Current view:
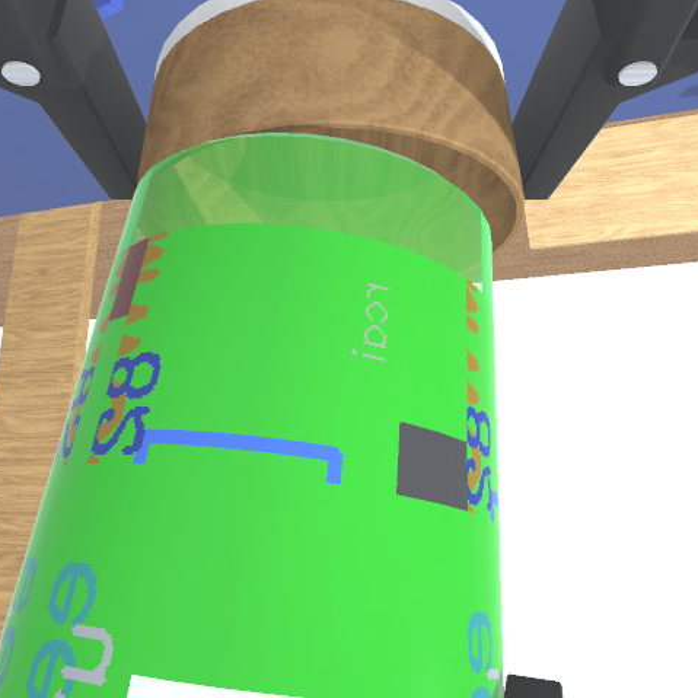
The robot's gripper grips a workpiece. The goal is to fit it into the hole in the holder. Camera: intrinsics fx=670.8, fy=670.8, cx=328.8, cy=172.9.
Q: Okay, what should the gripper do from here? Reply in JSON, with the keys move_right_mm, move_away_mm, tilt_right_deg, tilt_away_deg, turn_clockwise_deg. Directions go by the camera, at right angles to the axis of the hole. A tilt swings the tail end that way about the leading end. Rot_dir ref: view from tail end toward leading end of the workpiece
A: {"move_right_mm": 3.0, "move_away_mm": 7.7, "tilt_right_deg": 6, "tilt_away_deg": 2, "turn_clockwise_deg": 0}
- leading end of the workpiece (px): [312, 228]
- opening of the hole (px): [329, 231]
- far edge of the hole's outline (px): [327, 295]
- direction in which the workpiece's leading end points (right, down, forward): [0.10, -0.84, 0.53]
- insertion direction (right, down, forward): [0.00, -0.86, 0.51]
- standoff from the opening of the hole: 3.1 mm
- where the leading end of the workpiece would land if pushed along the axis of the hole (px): [312, 211]
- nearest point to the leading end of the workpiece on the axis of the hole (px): [329, 246]
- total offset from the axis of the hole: 8.2 mm
